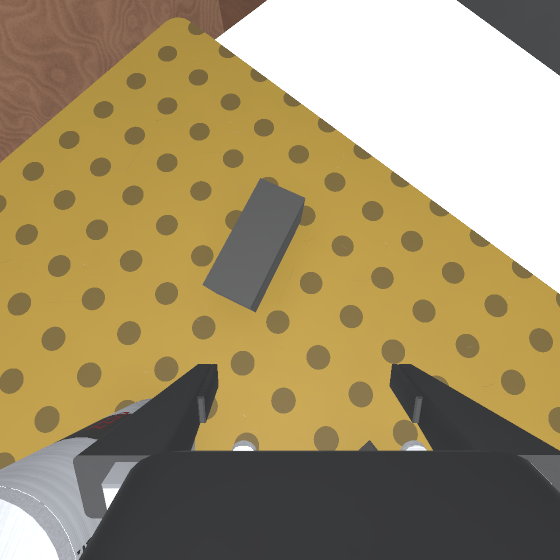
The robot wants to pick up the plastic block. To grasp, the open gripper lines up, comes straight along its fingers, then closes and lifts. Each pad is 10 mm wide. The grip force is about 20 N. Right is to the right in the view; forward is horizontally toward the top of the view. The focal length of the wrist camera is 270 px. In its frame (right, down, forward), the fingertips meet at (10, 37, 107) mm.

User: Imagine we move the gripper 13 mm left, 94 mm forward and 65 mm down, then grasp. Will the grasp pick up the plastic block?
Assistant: No.

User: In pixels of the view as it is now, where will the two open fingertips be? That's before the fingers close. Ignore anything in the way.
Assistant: (225, 217) and (322, 217)

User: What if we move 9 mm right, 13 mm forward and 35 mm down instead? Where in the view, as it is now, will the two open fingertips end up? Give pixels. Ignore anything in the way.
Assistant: (250, 338) and (377, 338)

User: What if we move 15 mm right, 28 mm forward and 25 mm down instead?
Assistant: (262, 307) and (396, 308)

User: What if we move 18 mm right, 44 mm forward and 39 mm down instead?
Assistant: (269, 282) and (388, 282)

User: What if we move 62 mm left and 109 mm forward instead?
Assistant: (94, 131) and (239, 131)
